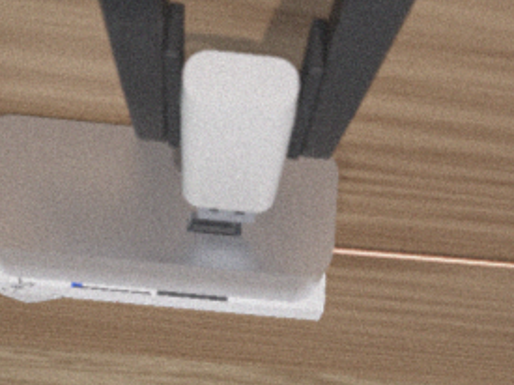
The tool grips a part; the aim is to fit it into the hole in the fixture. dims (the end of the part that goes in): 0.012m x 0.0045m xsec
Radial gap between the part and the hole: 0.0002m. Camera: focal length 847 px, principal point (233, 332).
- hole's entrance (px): (214, 224)
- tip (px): (226, 211)
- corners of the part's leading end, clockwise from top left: (200, 199), (254, 204), (253, 224), (198, 218)
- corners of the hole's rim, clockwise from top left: (188, 211), (242, 217), (240, 236), (186, 231)
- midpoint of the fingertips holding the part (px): (235, 131)
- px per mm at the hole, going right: 4.4
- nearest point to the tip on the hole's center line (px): (216, 207)
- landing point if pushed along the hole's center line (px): (224, 228)
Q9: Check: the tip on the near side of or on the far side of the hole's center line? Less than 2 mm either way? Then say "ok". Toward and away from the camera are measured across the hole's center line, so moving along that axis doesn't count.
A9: ok
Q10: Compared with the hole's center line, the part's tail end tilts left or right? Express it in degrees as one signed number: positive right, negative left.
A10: 0
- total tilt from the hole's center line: 0°
